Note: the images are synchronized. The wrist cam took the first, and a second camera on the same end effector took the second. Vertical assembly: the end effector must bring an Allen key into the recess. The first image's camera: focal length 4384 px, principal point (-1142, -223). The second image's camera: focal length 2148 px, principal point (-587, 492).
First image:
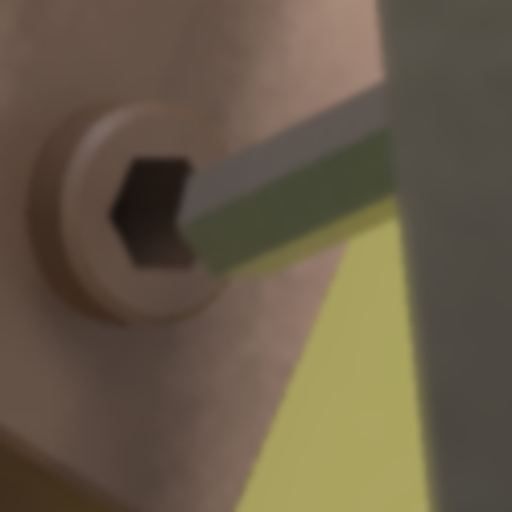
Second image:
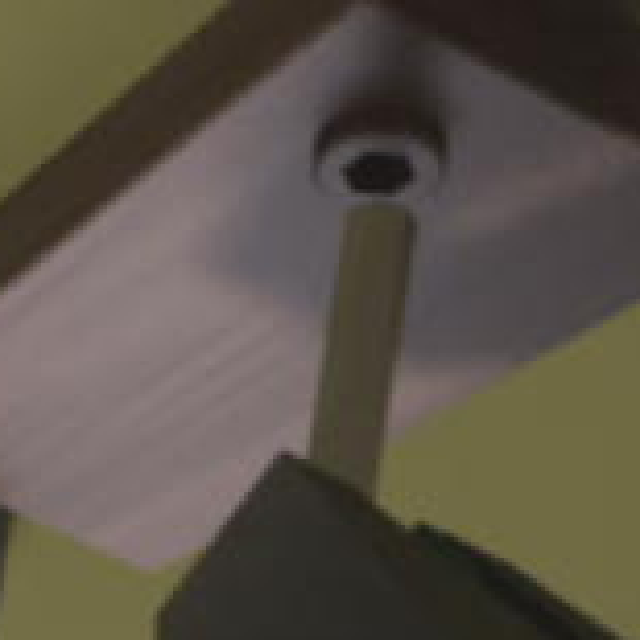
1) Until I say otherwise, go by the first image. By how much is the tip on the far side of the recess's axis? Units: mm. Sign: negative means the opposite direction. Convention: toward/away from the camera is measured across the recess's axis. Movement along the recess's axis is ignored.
-0.3
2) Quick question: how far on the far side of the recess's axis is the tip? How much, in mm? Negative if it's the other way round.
-0.3
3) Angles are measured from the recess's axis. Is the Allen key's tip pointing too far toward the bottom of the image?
Yes
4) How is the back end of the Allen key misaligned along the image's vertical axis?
Tilted up
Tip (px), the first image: (221, 229)
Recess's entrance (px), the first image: (161, 214)
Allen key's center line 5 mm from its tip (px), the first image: (316, 184)
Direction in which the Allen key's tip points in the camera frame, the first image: [-0.37, 0.39, 0.85]
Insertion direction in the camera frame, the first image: [-0.35, 0.07, 0.93]
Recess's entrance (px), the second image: (378, 173)
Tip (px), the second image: (382, 212)
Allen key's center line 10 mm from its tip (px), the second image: (358, 363)
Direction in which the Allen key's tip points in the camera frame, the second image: [0.23, -0.95, 0.19]
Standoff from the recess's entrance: 3.6 mm
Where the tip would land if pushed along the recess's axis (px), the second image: (384, 169)
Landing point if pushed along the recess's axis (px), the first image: (155, 227)
